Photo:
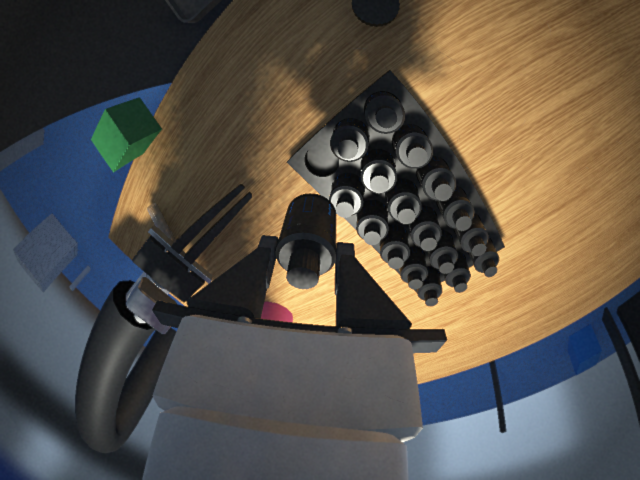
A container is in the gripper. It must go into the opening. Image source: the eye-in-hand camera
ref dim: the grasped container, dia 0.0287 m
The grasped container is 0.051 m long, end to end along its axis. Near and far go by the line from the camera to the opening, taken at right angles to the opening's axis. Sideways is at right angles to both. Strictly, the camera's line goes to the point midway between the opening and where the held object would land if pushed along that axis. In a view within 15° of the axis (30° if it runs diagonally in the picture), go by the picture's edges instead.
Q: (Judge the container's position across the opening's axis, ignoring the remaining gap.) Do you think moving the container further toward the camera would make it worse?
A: Yes
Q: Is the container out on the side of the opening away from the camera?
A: No
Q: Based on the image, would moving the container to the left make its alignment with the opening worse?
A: No
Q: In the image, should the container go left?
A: Yes
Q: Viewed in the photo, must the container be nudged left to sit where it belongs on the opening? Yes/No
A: Yes
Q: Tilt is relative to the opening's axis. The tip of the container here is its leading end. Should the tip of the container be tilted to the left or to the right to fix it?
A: The tip should be tilted to the right.
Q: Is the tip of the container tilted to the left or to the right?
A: The tip is tilted to the left.
